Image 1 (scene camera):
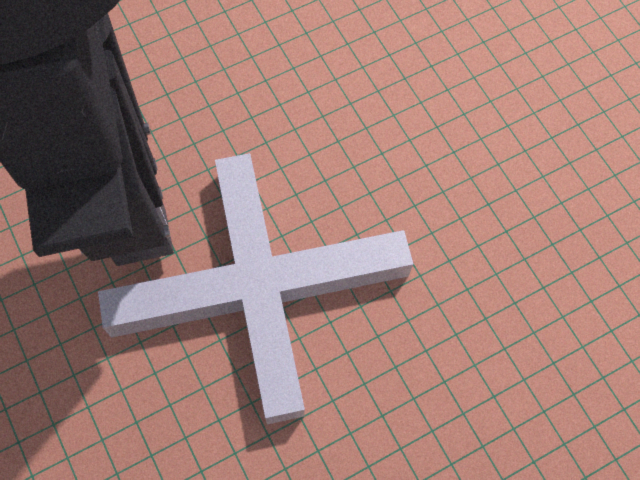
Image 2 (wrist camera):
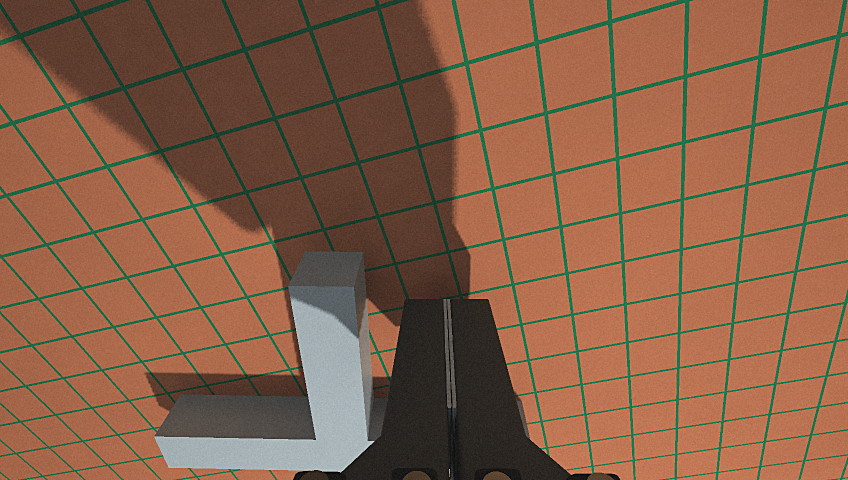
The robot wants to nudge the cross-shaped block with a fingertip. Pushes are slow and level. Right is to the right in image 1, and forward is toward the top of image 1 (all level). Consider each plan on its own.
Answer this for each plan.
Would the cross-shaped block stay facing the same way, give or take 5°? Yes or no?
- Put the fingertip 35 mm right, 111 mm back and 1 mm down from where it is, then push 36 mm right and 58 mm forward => No
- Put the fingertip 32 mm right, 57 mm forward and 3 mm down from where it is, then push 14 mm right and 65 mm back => Yes
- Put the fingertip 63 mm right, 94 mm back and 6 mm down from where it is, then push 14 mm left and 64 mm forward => Yes
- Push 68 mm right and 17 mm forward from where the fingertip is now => No
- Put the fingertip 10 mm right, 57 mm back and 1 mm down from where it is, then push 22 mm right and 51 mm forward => No
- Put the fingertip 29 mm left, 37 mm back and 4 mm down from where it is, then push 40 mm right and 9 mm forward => Yes
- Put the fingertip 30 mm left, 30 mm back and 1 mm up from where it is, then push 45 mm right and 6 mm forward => Yes
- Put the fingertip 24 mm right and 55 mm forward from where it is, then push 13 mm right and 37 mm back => Yes
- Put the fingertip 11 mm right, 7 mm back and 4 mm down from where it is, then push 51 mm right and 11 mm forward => No
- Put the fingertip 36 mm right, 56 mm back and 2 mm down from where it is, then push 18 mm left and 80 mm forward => No
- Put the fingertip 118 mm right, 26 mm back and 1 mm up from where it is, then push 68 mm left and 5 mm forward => Yes
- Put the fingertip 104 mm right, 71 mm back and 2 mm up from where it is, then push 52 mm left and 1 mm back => No
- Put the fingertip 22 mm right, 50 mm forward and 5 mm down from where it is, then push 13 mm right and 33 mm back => Yes
